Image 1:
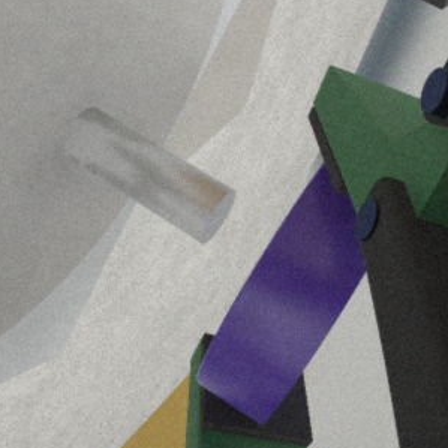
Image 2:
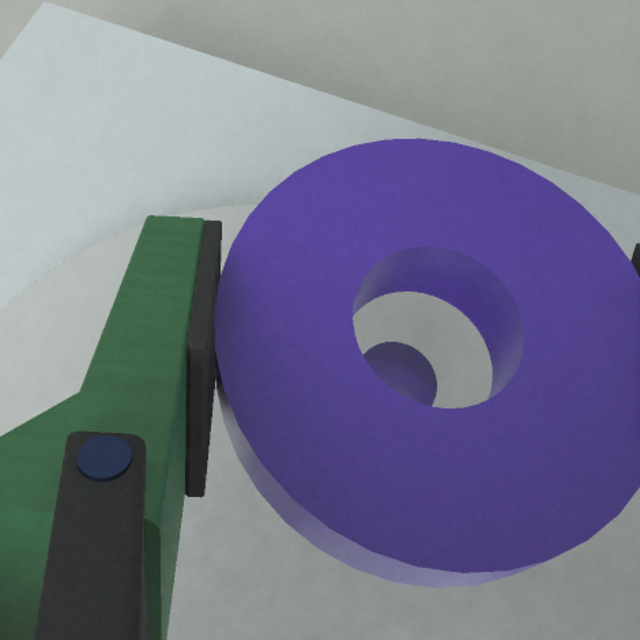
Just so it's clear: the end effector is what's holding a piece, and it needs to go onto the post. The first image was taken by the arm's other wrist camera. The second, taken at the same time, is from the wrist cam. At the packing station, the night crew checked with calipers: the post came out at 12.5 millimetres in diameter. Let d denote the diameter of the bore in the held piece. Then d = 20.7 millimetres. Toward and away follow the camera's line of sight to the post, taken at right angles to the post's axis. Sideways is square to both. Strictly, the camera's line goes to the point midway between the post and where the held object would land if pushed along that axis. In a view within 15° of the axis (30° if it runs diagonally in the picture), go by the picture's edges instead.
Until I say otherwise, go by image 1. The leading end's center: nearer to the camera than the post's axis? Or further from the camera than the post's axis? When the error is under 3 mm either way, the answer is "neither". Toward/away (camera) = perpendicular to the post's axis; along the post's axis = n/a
neither

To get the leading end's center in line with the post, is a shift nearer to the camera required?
No

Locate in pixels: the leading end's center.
(279, 261)

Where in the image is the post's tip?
(218, 217)

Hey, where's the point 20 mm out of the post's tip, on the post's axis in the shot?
(306, 270)

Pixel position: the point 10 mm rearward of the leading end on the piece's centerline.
(324, 289)

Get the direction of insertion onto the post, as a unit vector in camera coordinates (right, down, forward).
[-0.81, -0.48, 0.33]

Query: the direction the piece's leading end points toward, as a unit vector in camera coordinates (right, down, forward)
[-0.81, -0.48, 0.33]

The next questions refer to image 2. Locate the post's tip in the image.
(396, 380)

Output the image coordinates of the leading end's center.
(415, 362)

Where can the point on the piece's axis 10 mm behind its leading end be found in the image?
(431, 335)

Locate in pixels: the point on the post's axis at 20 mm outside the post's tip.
(422, 332)

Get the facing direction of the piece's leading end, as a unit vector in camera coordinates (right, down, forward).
[-0.02, 0.56, 0.83]

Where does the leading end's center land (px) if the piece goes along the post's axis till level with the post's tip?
(396, 395)

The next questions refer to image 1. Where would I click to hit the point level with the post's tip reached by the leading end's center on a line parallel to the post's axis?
(213, 221)
